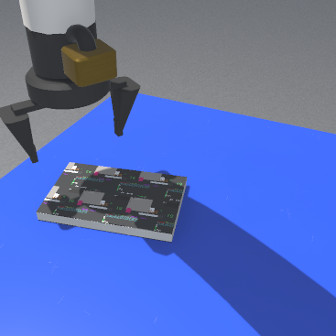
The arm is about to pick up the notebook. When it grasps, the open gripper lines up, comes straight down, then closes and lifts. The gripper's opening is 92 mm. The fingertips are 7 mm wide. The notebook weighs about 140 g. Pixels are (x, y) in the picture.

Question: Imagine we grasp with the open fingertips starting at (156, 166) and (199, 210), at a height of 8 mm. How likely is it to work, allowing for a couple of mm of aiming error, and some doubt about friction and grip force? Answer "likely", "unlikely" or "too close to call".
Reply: unlikely
